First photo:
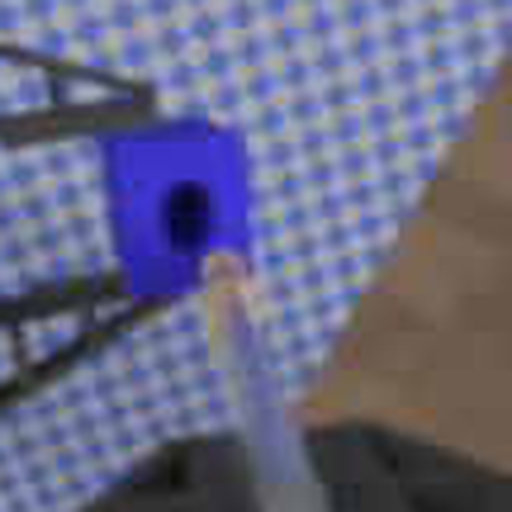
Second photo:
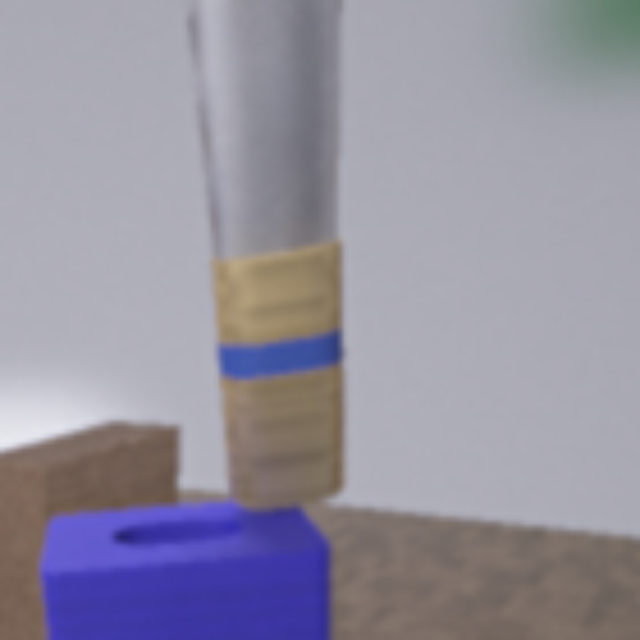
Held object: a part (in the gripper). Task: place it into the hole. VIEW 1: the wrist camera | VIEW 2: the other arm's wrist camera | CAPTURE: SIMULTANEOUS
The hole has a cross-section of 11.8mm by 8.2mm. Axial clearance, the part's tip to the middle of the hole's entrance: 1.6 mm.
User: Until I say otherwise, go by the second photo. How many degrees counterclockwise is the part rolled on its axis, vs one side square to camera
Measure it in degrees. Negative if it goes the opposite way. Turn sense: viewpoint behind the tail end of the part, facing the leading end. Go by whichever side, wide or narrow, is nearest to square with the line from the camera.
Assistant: 8.9
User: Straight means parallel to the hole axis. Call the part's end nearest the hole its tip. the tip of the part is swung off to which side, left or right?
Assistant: right
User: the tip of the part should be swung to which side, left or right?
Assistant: left
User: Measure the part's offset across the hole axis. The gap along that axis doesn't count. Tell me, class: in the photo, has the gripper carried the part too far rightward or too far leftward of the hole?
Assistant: It has carried it too far rightward.
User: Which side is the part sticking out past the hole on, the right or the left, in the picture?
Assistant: right
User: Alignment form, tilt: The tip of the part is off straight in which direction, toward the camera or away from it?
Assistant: The tip is off straight by 9.1° away from the camera.
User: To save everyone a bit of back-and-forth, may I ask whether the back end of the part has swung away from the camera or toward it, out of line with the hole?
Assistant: Toward
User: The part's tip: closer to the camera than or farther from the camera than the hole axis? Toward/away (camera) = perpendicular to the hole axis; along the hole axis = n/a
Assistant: Farther
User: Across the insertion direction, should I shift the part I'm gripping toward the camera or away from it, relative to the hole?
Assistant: I should shift it toward the camera.
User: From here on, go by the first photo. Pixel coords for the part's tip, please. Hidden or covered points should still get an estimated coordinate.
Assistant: [223, 282]
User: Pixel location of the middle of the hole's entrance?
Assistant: [188, 218]
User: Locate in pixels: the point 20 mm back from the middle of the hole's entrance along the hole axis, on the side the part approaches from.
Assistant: [216, 248]
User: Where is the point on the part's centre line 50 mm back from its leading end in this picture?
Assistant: [251, 386]
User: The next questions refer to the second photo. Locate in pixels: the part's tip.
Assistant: [286, 493]
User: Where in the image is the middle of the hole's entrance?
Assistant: [176, 531]
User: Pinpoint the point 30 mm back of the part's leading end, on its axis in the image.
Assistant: [270, 131]
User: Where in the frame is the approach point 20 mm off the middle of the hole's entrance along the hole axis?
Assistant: [162, 294]
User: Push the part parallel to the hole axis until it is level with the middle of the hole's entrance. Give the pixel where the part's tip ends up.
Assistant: [287, 509]
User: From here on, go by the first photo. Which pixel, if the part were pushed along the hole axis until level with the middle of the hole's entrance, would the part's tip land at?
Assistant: [221, 279]
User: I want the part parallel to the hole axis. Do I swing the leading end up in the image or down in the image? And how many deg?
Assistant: Up, 1.8°
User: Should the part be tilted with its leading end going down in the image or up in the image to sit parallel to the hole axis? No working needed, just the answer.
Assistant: Up
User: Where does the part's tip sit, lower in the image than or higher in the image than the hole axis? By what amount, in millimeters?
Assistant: Lower, 10 mm
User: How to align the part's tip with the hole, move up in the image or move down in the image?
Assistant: Up
